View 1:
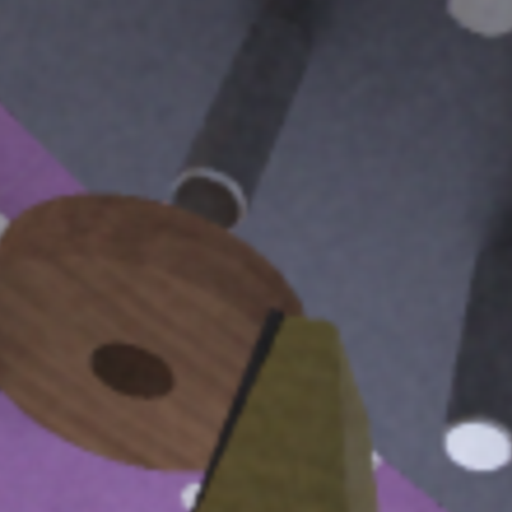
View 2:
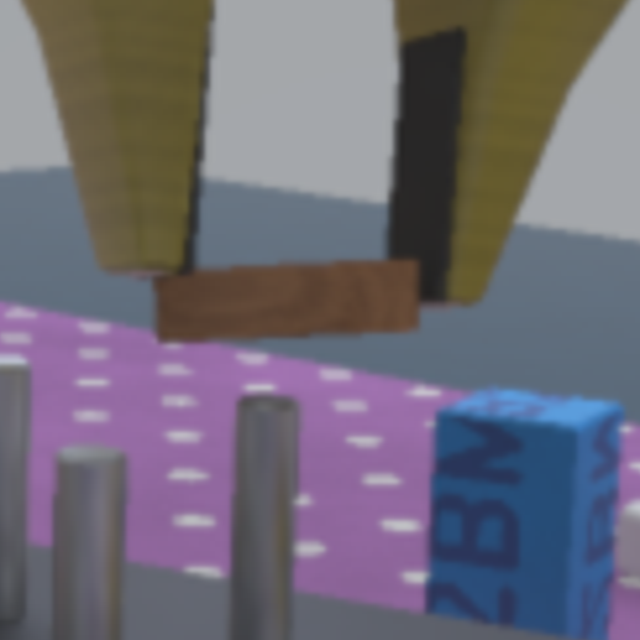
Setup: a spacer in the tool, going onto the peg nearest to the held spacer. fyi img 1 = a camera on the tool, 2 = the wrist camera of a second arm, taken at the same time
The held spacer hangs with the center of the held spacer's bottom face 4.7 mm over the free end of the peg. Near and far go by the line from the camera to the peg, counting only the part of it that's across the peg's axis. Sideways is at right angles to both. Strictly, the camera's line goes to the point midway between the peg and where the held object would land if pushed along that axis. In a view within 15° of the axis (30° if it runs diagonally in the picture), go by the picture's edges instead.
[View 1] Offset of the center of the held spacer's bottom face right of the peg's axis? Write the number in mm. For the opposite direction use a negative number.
-1
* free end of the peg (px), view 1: (207, 204)

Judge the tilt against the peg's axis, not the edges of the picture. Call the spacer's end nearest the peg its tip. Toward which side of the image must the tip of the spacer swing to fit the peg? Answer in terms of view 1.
Right
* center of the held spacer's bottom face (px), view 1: (149, 306)

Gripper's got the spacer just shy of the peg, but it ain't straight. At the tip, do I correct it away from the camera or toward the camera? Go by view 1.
Away

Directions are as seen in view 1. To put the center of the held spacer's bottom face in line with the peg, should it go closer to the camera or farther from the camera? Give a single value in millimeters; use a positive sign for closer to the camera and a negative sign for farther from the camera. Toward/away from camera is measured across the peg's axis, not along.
9

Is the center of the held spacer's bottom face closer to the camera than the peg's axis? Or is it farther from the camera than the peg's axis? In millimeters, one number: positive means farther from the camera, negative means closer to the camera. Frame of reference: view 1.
9
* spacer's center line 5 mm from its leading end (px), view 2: (285, 288)
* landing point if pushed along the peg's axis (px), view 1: (164, 274)
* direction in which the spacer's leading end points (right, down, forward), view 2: [0.05, 1.00, 0.05]
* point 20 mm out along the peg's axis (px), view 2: (276, 196)
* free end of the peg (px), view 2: (268, 399)
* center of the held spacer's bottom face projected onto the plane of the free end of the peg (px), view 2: (286, 383)
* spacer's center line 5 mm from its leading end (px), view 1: (137, 351)
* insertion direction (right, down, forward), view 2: [-0.05, 0.98, 0.22]
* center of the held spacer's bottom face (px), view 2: (288, 337)
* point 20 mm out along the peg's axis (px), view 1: (142, 352)
